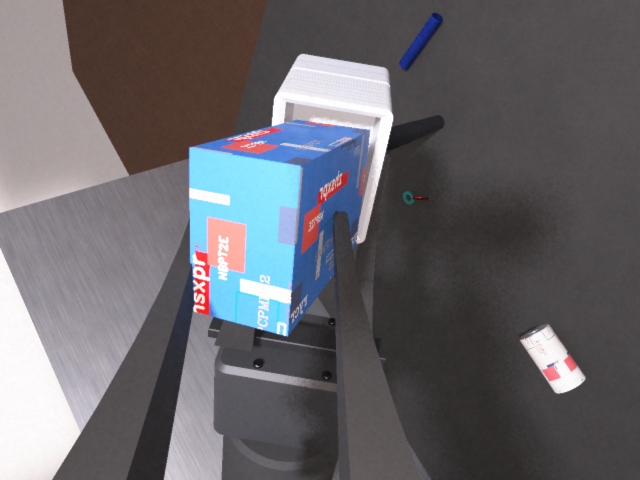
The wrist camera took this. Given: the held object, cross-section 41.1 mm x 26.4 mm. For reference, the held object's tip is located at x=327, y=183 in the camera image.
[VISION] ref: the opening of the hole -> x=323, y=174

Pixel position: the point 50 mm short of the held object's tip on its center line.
x=270, y=224
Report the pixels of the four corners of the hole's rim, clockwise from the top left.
x=284, y=103, x=381, y=119, x=356, y=235, x=273, y=221
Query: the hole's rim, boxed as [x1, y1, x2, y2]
[273, 103, 381, 235]
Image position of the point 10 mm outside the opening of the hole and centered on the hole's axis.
x=320, y=186
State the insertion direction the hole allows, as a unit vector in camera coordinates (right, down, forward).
[0.10, -0.55, 0.83]
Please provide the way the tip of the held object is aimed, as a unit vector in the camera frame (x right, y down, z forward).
[0.31, -0.32, 0.90]
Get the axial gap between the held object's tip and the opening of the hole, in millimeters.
10.5 mm
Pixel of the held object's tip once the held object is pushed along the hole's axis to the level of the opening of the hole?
x=329, y=170
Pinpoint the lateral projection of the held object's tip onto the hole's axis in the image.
x=320, y=187
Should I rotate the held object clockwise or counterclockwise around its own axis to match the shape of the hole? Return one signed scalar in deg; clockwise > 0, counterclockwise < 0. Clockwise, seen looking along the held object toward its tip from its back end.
5
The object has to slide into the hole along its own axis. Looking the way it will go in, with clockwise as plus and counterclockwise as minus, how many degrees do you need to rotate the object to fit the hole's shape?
+5°
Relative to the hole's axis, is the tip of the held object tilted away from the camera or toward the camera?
Away
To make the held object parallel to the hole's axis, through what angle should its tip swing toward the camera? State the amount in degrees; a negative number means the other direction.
12
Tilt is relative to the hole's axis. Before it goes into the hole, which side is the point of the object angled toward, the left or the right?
It's angled toward the right.
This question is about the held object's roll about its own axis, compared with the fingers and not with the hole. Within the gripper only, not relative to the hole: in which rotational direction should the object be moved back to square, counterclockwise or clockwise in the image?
Counterclockwise
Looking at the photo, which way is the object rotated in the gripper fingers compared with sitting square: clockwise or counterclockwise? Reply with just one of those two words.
clockwise
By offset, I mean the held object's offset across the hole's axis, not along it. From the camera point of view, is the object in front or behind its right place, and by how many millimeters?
In front, 2.1 mm
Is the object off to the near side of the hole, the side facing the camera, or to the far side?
near
